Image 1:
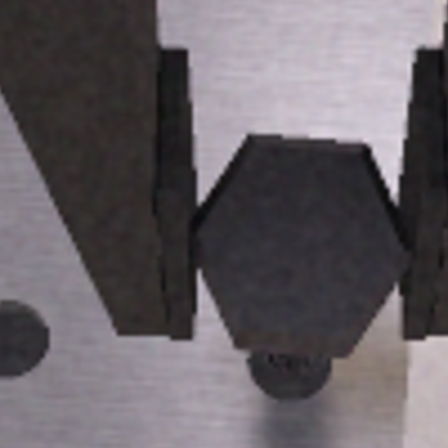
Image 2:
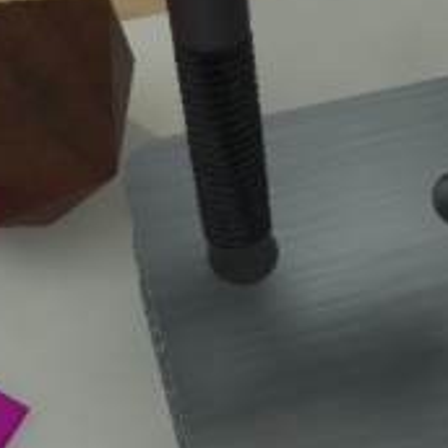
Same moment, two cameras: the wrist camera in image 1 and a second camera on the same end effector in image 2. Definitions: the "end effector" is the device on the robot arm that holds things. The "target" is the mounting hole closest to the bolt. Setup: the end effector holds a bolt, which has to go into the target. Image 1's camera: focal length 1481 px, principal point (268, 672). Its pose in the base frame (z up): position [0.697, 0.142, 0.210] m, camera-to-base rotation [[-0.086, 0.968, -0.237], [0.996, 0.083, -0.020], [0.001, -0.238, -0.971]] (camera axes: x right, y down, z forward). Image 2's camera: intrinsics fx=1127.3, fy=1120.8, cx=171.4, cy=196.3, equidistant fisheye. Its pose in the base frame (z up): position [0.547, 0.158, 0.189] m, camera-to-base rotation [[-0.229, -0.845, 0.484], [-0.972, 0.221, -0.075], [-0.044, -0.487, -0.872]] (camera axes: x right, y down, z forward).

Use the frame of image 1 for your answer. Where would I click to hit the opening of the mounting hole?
(290, 361)

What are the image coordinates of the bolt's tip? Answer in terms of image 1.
(298, 332)

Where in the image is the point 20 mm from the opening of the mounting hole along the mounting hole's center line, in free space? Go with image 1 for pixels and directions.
(292, 281)

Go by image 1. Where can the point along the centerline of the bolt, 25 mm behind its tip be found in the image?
(298, 305)

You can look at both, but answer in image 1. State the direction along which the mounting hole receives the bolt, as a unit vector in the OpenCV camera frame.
[0.00, 0.24, 0.97]

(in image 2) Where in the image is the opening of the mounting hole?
(242, 252)

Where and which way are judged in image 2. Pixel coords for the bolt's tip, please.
(237, 229)

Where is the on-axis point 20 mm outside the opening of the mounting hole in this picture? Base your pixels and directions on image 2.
(244, 184)

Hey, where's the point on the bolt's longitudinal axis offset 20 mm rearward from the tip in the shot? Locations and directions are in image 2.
(222, 116)

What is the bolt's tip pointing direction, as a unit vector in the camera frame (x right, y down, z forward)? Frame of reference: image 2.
[0.13, 0.75, 0.65]

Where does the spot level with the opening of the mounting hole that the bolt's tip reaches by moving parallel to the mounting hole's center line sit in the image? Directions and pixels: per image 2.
(237, 254)

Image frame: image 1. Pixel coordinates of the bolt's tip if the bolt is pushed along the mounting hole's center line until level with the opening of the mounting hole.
(297, 361)

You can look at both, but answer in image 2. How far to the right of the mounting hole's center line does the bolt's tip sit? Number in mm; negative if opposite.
-1

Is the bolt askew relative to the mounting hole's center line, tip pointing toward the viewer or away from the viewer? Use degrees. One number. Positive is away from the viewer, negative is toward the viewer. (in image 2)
-20

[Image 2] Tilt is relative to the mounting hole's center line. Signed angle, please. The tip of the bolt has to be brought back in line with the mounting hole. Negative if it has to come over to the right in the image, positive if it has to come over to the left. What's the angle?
6°

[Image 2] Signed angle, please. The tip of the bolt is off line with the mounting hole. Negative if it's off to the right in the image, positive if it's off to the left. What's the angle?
-6°

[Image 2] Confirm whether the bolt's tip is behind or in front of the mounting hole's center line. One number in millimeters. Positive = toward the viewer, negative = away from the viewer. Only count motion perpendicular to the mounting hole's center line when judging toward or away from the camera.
0
